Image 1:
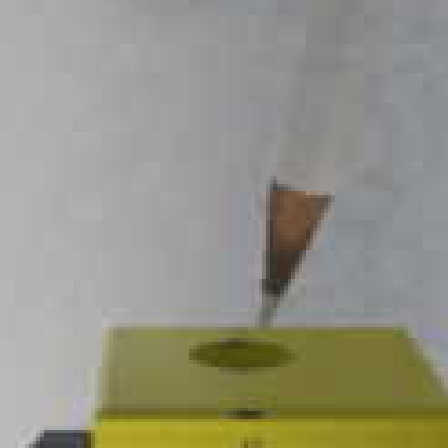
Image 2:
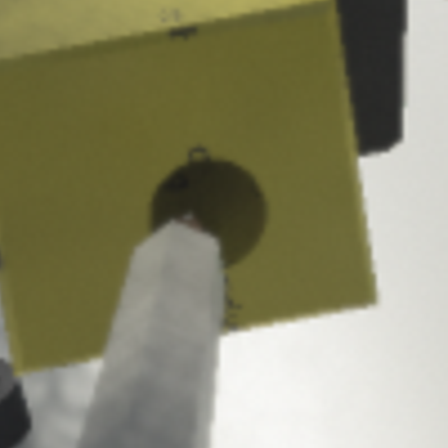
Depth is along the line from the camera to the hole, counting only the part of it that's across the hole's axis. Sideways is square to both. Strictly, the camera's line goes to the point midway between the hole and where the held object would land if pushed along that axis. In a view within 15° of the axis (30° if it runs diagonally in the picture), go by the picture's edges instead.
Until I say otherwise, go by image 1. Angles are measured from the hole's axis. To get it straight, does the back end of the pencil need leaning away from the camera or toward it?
Away from the camera
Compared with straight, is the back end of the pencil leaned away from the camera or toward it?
Toward the camera
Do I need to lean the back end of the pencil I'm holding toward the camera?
No.
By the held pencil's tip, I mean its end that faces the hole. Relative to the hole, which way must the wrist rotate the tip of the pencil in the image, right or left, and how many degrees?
Right, 12 degrees
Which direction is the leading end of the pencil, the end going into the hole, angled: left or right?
left
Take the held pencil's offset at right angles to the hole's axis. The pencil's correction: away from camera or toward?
Away from the camera.
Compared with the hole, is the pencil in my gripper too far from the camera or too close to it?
It's too close to the camera.
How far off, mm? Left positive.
-2.9 mm
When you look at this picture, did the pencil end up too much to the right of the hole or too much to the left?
right
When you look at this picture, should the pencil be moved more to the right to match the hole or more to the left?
left
